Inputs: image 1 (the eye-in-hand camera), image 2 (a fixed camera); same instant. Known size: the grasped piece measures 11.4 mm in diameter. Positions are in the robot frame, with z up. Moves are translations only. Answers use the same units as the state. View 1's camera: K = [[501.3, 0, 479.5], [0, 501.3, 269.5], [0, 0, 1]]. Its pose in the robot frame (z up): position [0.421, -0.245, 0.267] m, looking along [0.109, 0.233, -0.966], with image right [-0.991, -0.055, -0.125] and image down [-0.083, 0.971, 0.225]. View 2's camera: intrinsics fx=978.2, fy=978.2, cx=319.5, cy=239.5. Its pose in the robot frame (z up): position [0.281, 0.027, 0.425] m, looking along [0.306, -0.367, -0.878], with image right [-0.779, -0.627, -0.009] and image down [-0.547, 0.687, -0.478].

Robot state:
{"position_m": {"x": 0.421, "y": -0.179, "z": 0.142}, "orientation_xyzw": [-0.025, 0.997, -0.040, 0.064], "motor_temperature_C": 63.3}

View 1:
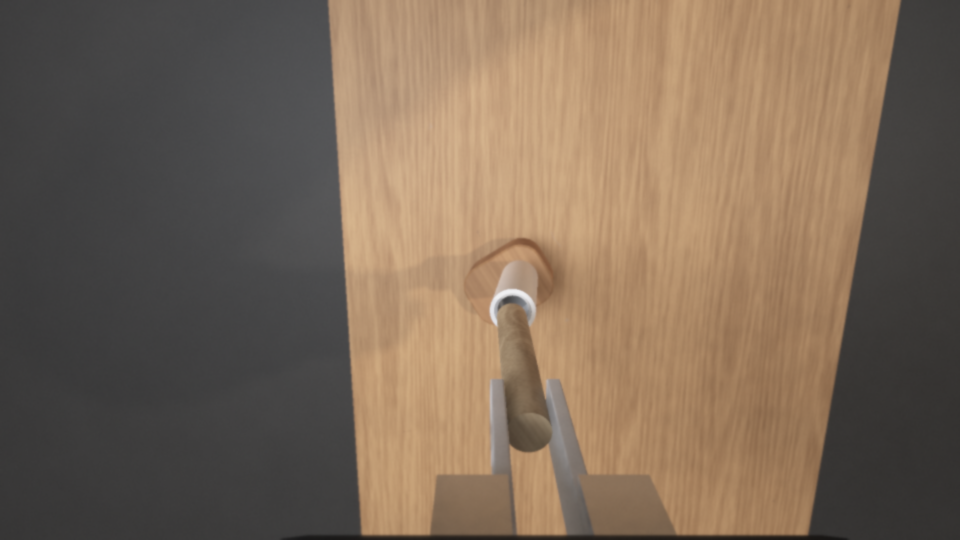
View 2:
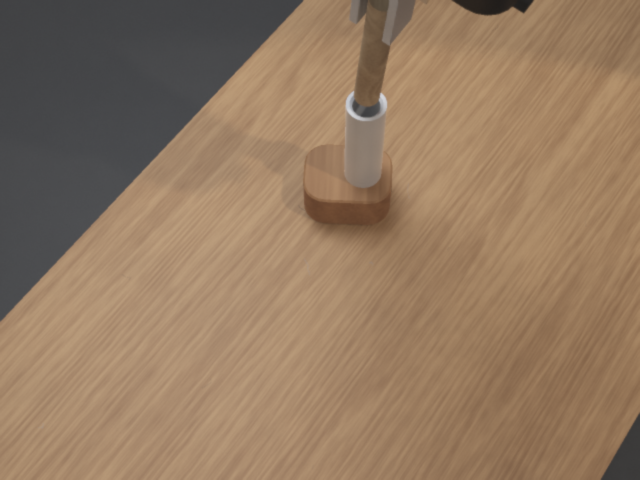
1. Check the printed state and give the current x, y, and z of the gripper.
{"x": 0.421, "y": -0.179, "z": 0.142}
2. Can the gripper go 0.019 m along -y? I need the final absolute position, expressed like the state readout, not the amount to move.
{"x": 0.421, "y": -0.198, "z": 0.142}
